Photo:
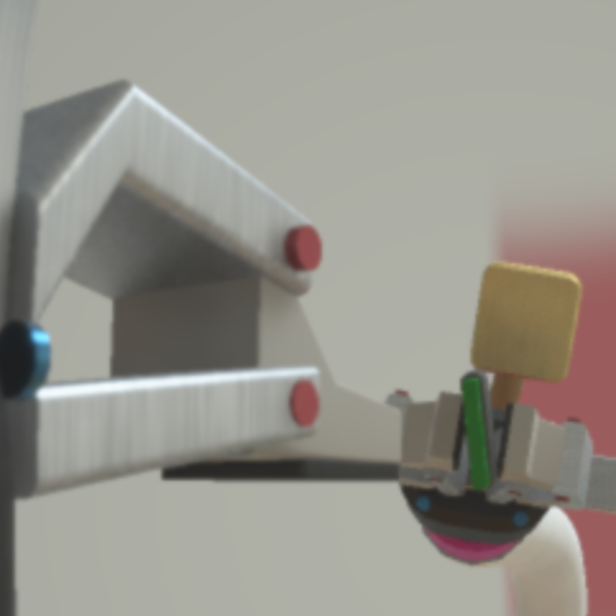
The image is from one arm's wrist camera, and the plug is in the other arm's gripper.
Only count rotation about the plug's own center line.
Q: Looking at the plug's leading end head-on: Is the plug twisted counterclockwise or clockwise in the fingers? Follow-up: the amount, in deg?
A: counterclockwise, 15 degrees
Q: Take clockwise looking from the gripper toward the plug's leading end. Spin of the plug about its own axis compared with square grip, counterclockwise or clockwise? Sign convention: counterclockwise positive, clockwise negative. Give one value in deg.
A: -15
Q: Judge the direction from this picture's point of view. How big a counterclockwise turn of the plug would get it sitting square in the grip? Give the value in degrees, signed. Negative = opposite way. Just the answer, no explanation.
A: -15
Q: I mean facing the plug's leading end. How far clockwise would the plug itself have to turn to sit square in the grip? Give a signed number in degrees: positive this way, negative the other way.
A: 15
